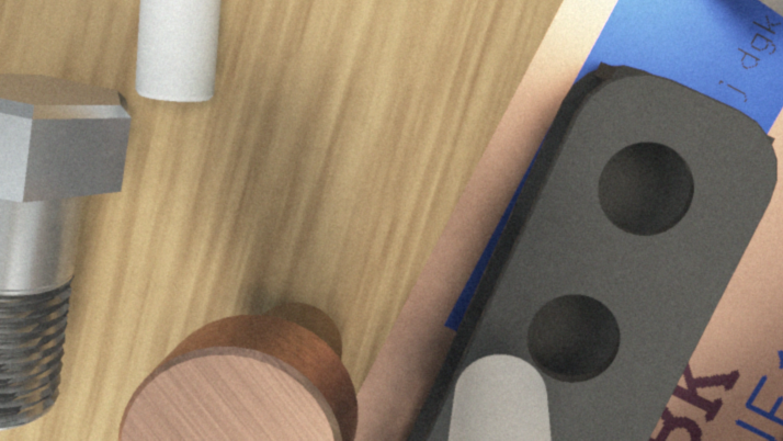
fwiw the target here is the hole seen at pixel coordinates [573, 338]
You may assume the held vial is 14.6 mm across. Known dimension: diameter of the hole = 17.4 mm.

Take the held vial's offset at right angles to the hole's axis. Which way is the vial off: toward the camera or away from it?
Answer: Toward the camera, 2 mm.

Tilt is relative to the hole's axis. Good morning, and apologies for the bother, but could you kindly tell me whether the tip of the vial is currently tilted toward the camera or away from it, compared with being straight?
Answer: Toward

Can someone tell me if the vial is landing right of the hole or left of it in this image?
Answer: It's landing left of it.

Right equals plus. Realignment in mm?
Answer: 14 mm

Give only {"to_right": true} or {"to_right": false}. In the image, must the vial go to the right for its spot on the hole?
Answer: {"to_right": true}
